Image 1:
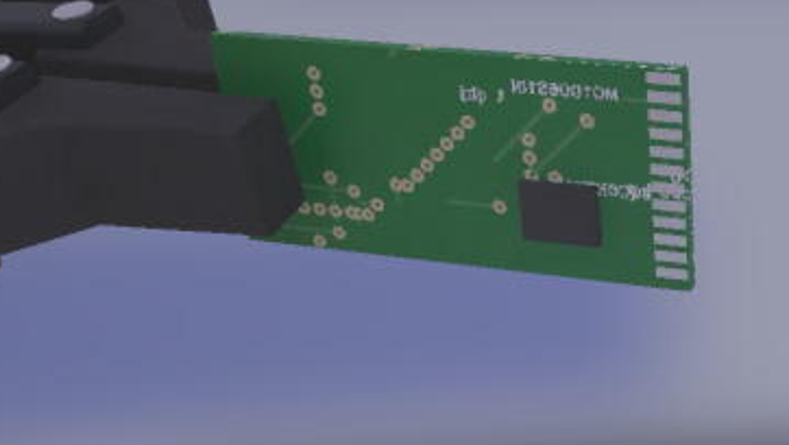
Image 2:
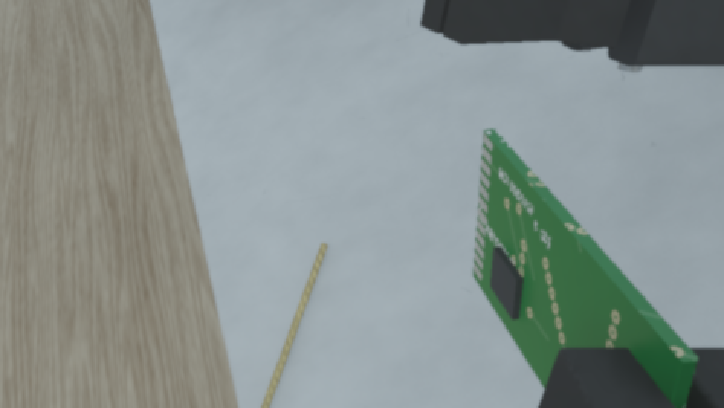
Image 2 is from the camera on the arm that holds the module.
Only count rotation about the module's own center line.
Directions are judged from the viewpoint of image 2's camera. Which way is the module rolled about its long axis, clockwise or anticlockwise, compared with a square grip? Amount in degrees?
Anticlockwise, 10.3°
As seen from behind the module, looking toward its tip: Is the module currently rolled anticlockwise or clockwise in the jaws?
Anticlockwise
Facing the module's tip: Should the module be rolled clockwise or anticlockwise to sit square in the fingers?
Anticlockwise
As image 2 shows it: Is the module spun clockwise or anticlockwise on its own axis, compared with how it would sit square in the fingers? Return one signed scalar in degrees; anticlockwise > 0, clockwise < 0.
10.3
